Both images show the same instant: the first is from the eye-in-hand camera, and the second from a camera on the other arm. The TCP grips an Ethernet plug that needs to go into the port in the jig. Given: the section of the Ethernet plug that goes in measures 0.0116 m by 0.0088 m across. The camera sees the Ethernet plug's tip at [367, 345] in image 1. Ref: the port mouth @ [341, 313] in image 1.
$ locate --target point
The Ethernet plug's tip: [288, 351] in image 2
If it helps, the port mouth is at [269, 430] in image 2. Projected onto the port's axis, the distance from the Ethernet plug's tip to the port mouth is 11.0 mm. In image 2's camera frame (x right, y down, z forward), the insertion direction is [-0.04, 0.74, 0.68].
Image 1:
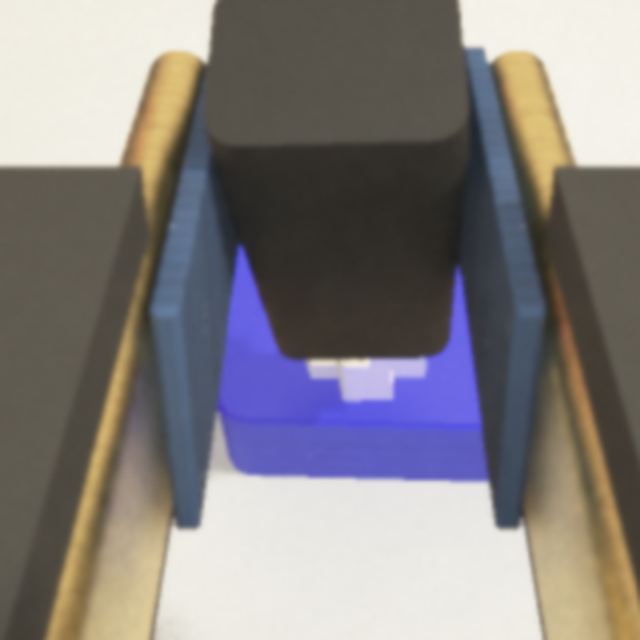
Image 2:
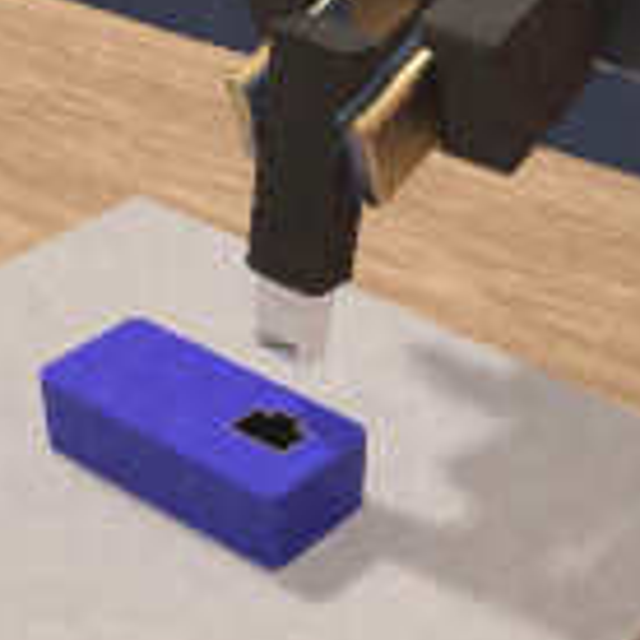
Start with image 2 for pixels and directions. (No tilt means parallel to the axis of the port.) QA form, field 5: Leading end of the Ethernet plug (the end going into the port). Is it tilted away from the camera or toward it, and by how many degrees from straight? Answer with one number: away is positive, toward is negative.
-4°
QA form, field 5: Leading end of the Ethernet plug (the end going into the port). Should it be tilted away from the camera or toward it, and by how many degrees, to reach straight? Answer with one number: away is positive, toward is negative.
4°
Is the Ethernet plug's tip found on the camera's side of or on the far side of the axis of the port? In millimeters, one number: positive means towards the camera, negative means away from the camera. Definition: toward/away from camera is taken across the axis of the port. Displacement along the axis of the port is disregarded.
-9
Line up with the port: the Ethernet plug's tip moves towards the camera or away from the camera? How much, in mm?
9 mm towards
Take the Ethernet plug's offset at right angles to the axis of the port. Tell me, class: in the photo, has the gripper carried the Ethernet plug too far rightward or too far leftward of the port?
It has carried it too far rightward.
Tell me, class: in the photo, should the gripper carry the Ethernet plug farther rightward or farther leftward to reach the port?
It should carry it farther leftward.
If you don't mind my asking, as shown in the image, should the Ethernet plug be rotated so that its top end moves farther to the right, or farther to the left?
Its top end should move 7° farther to the left.
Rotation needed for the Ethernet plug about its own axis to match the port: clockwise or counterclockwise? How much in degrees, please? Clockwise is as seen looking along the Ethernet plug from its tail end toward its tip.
2° clockwise
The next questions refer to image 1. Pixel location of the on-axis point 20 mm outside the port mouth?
[340, 222]
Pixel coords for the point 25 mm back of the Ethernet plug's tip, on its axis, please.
[357, 252]
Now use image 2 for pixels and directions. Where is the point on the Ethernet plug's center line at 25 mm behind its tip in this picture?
[305, 219]
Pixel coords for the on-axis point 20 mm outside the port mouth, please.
[266, 334]
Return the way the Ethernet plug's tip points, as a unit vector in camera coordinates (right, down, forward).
[-0.16, 0.78, 0.61]
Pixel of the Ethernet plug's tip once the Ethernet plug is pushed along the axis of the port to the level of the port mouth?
[289, 402]
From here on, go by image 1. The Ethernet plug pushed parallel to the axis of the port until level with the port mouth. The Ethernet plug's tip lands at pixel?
[366, 389]
